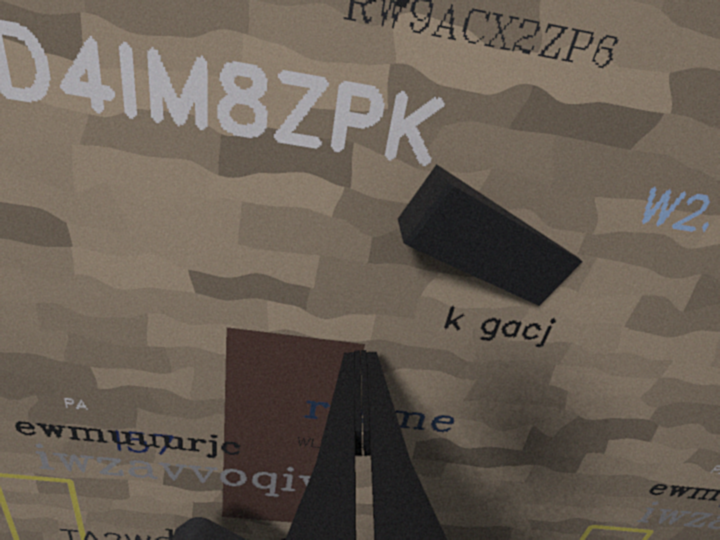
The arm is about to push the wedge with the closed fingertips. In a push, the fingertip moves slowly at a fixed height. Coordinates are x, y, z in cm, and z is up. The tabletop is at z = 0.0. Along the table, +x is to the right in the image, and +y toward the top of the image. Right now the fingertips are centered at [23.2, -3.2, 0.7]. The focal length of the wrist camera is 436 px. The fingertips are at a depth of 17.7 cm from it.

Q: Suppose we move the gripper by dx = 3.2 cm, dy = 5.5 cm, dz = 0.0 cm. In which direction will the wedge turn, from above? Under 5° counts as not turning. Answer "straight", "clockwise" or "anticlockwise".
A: clockwise
